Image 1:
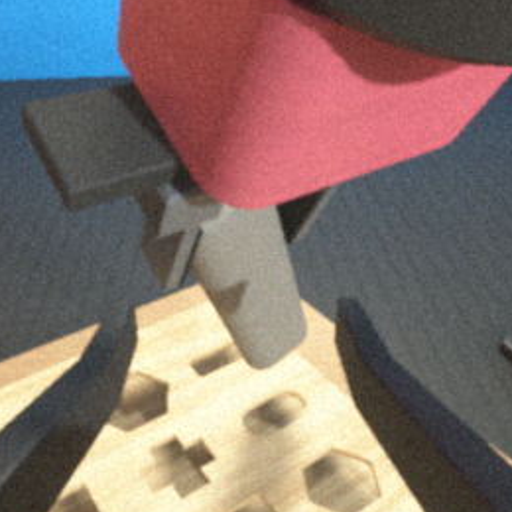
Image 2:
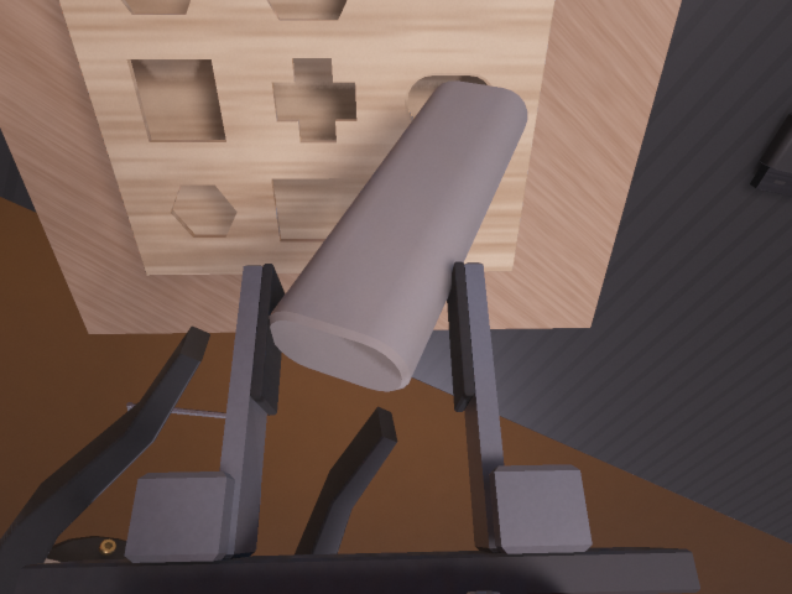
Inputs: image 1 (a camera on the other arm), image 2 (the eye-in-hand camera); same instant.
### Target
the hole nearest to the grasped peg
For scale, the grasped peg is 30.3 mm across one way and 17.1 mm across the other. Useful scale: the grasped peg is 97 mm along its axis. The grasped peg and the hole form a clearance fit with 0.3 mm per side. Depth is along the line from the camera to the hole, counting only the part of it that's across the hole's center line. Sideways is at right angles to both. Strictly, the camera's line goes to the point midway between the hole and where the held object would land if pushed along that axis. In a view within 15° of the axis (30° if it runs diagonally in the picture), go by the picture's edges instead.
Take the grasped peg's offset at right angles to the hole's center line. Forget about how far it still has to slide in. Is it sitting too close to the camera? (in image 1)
No

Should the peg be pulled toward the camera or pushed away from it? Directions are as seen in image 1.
pulled

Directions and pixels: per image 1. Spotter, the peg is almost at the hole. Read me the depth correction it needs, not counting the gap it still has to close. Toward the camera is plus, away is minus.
+7.9 mm

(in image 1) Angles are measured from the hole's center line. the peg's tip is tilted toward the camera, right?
no

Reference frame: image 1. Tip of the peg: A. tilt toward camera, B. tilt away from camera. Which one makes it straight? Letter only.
A

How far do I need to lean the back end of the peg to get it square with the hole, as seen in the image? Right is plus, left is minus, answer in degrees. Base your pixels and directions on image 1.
10°
